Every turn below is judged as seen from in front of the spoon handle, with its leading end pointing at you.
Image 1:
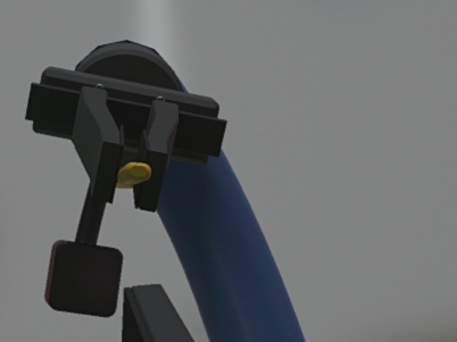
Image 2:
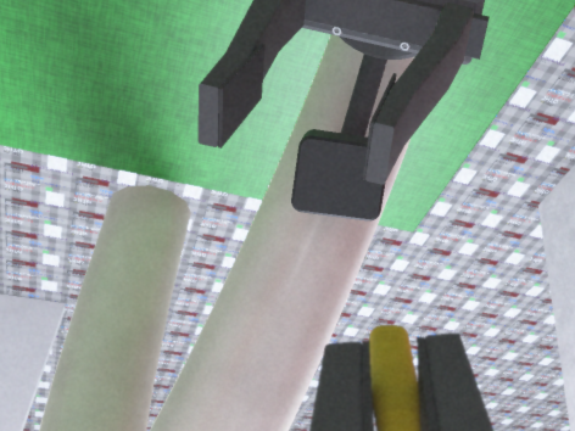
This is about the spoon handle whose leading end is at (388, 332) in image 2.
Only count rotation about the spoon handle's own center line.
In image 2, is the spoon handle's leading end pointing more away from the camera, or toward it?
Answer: Away
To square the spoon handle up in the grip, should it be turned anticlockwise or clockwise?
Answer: Clockwise
